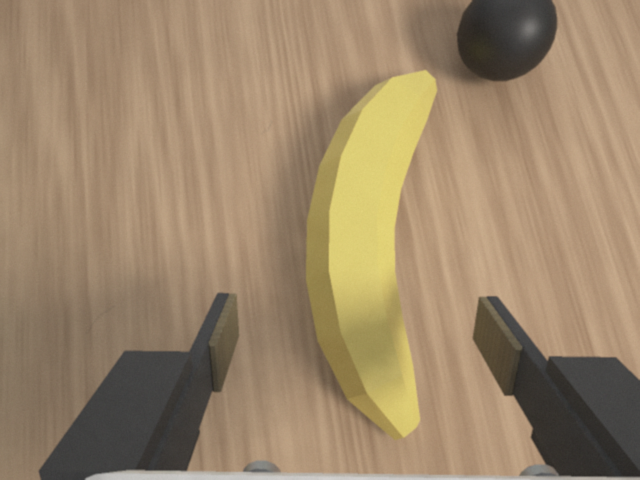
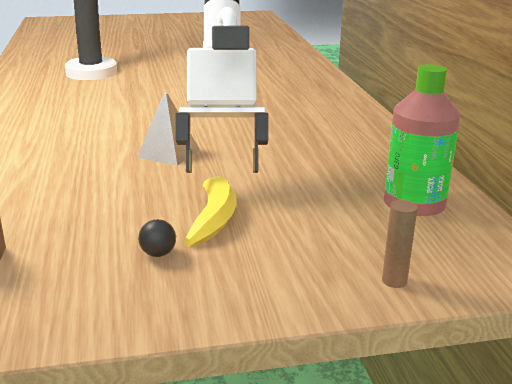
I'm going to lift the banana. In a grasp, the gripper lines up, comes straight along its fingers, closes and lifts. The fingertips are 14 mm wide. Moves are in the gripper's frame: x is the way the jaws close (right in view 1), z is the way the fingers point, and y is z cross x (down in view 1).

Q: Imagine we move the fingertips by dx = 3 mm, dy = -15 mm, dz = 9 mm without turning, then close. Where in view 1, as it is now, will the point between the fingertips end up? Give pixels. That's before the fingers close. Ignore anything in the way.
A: [368, 254]

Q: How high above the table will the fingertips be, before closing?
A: 36 mm

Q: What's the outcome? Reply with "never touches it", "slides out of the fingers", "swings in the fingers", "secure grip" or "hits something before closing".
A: never touches it

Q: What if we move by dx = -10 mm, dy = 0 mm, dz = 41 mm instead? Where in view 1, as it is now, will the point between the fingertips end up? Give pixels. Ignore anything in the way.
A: [322, 258]

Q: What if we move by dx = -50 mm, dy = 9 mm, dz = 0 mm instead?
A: [181, 340]

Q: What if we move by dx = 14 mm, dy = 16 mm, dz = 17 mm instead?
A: [394, 332]
